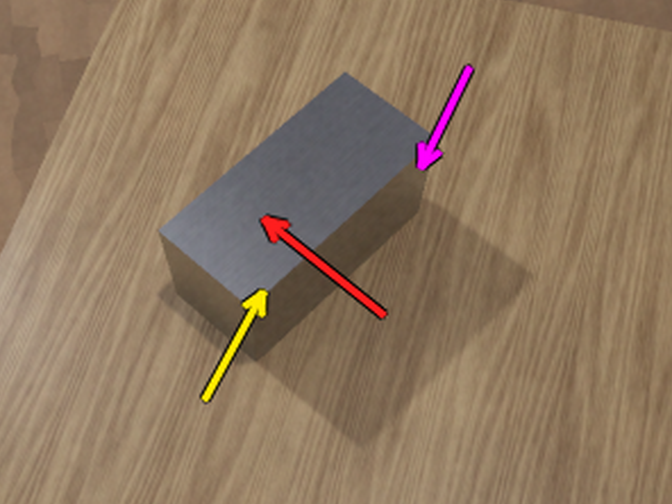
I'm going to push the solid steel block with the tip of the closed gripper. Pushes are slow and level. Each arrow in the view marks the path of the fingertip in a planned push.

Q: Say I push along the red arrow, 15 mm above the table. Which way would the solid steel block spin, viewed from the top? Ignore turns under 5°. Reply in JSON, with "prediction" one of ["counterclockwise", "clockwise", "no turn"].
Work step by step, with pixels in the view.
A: The push goes from [382, 314] to [266, 220].
In the view, it goes mostly left.
The center of mass is at [299, 220].
The push's line passes below the center of mass.
Pushing left, below the center of mass, turns it clockwise.
Answer: {"prediction": "clockwise"}
